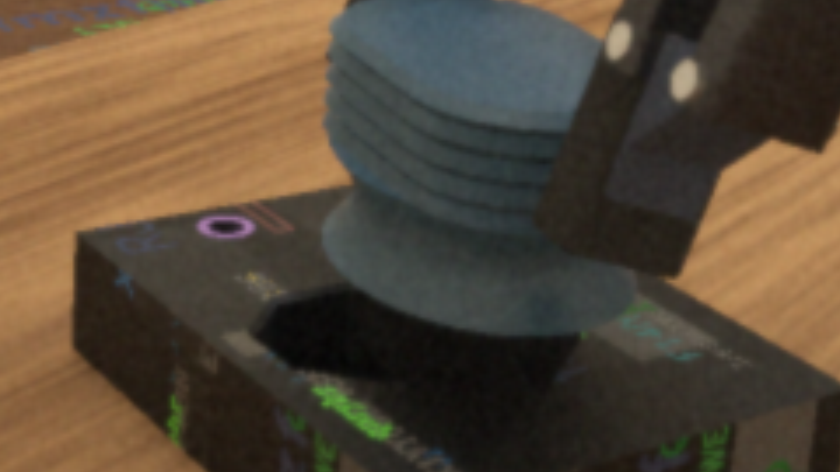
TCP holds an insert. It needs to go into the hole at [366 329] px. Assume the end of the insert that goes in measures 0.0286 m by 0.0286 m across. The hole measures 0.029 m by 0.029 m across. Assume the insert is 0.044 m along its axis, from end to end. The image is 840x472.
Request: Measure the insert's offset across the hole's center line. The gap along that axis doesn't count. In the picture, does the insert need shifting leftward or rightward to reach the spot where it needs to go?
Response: It needs shifting leftward.
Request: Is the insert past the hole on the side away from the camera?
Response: No
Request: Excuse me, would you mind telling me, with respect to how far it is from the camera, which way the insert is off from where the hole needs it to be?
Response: Too near the camera
